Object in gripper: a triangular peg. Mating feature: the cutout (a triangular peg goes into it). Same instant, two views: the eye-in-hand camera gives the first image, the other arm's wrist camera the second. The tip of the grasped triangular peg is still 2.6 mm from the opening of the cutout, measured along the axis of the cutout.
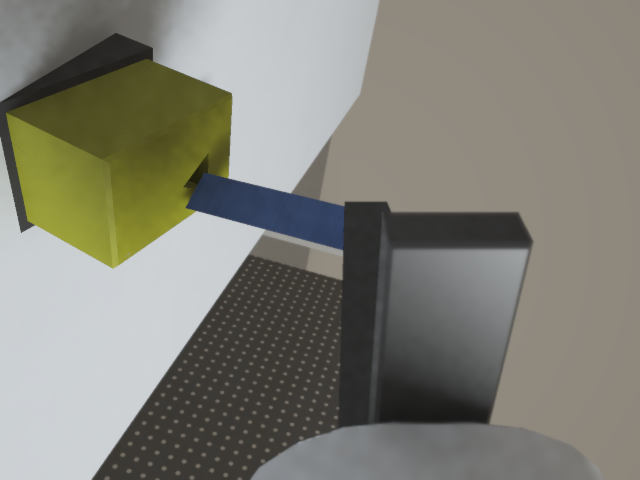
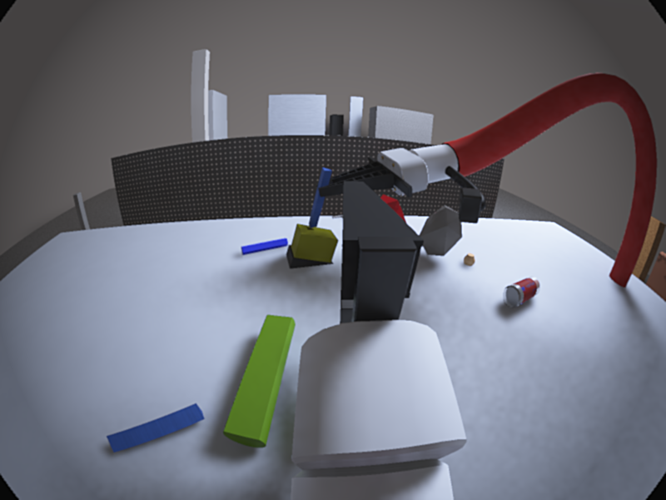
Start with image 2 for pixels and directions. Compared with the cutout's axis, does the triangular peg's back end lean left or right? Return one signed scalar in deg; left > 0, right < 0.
2
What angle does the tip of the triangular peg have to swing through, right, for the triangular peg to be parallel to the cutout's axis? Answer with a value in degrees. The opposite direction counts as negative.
-2
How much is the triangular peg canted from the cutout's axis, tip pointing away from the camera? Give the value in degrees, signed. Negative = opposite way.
10
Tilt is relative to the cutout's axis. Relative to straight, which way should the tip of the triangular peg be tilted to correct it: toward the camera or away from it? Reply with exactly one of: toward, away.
toward
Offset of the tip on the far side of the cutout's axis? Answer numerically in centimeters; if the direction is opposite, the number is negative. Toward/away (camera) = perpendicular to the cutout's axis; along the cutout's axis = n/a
0.54
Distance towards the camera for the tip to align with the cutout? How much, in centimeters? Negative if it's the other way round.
0.54
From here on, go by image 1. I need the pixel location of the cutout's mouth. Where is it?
[200, 176]
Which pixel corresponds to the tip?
[199, 196]
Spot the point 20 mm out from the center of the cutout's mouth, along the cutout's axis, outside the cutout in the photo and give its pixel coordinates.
[252, 201]
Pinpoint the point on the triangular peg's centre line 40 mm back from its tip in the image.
[316, 226]
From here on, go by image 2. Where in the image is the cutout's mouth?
[309, 228]
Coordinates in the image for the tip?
[311, 226]
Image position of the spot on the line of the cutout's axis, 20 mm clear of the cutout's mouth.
[313, 215]
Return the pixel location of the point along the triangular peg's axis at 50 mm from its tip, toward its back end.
[320, 192]
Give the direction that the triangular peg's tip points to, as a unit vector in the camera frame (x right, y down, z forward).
[-0.25, 0.81, 0.52]
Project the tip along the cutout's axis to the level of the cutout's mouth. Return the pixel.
[311, 227]
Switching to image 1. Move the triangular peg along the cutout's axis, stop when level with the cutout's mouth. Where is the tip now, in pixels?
[193, 193]
